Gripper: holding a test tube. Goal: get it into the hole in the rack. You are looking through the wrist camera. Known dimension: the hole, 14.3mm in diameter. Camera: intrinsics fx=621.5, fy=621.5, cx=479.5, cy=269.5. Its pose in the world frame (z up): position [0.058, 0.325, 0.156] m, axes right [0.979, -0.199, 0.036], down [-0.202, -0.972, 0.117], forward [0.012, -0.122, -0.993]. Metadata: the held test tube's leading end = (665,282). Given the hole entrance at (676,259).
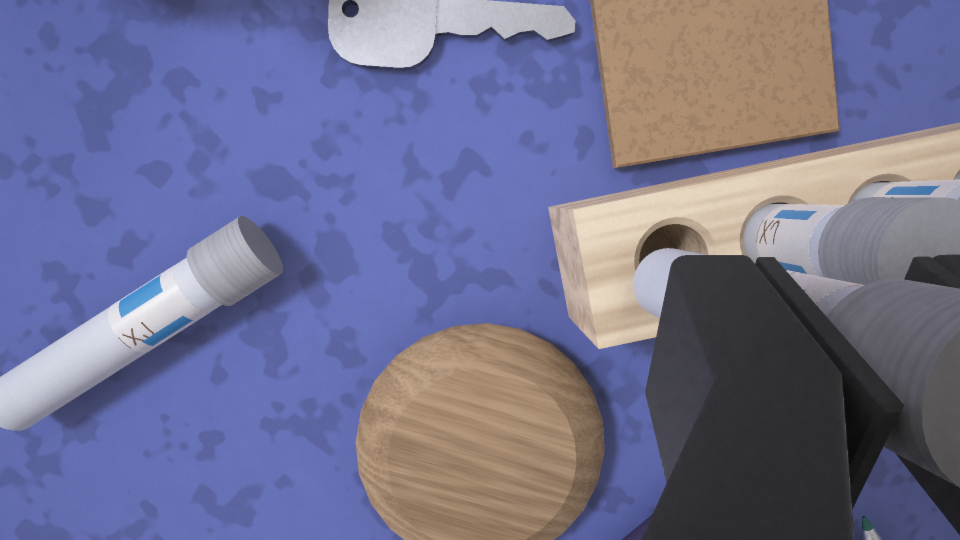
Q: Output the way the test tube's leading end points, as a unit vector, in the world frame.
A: [-0.05, 0.01, -1.00]

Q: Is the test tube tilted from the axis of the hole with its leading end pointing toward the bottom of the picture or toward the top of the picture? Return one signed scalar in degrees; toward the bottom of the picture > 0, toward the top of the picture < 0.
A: 1

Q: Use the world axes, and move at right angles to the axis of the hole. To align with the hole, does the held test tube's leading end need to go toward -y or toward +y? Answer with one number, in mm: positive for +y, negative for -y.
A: 3

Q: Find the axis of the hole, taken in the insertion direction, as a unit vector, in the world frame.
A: [0.00, 0.00, -1.00]

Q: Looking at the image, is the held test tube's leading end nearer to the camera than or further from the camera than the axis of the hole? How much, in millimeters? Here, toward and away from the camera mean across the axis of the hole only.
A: 2 mm nearer

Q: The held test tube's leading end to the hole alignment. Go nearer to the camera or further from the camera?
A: further

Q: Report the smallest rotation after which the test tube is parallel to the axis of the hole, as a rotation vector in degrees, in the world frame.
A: [0, -3, 0]

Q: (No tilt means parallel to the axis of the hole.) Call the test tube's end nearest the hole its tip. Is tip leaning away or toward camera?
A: toward

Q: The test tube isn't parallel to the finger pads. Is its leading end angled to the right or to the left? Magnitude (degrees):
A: 3° left

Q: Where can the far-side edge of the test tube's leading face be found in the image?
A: (693,292)

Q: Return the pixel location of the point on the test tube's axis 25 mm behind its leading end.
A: (726,303)

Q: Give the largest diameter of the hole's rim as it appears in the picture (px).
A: 72

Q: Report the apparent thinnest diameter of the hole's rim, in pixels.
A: 68

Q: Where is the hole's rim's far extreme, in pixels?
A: (709,271)

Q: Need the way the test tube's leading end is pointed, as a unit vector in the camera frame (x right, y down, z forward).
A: [-0.09, -0.11, 0.99]

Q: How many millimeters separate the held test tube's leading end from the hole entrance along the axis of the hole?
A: 3 mm

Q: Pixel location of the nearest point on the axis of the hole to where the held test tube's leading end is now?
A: (681,261)

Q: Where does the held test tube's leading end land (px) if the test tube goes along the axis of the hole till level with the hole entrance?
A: (660,280)
